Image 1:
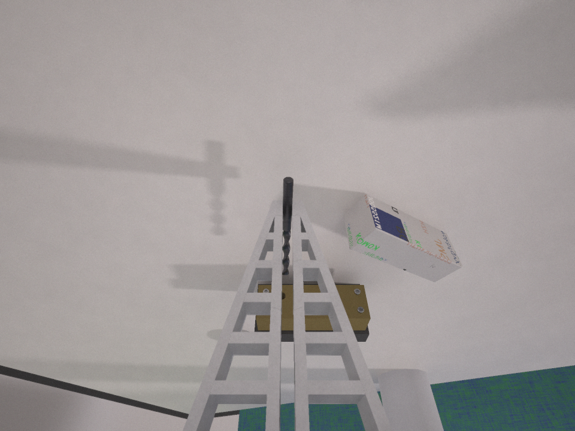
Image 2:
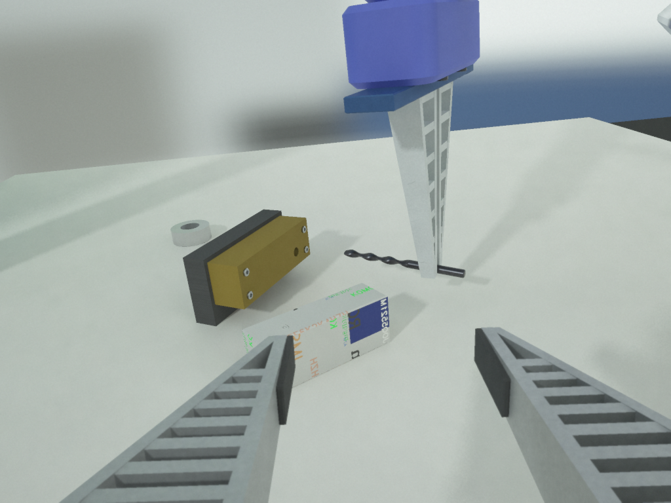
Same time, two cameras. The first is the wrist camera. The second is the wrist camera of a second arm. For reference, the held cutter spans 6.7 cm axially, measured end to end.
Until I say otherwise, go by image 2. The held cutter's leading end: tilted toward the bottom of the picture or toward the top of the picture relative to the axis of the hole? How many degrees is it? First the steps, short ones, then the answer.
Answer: Leading end at [345, 252]
50 mm back along its center line: [432, 268]
If it were straight, that would be at [433, 261]
The difference has a component of 6.7 px toward the bottom of the picture
At about 1.93 px/mm, that's 6.7 / 1.93 = 3.5 mm
Its rear end leans asin(3.5 / 50) = 4° that way, so its leading end points toward the top of the picture
Final answer: 4° up
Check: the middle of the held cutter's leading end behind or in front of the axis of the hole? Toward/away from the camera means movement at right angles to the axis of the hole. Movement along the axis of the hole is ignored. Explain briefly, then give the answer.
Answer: Image 2: leading end at [345, 252], hole at [296, 251]
Image 1: leading end at [285, 273], hole at [281, 295]
Let g be the gap along the axis, d the offset away from image 2's camera, and s the offset downward in image 2
s ≈ -2.7 mm
In image 2 it looks 27.1 mm out along the axis: 0.87 g + 0.49 d = 27.1
In image 1 it looks 2.4 mm across the axis (right is positive): -0.88 d + 0.47 s = 2.4
Solving: g = 33.5 mm, d = -4.2 mm
Final answer: In front
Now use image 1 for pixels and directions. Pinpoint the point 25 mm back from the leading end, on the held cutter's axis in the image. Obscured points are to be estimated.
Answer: [286, 244]
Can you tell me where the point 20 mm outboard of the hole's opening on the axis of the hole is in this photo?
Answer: [281, 279]
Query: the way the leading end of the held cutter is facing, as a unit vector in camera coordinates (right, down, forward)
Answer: [-0.03, 0.74, 0.68]
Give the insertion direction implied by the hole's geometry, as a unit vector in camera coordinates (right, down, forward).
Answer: [0.00, 0.69, 0.72]
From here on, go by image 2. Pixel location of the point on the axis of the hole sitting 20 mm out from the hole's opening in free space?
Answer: [326, 255]
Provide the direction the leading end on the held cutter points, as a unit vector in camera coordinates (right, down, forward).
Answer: [-0.89, -0.16, 0.42]
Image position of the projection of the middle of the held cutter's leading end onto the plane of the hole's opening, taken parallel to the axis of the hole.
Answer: [293, 246]
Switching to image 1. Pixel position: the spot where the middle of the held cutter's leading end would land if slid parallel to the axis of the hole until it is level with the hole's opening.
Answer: [285, 301]
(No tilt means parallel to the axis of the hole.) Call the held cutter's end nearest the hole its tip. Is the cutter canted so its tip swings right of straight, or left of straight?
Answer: Left
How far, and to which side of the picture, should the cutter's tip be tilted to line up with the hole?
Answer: 2° to the right
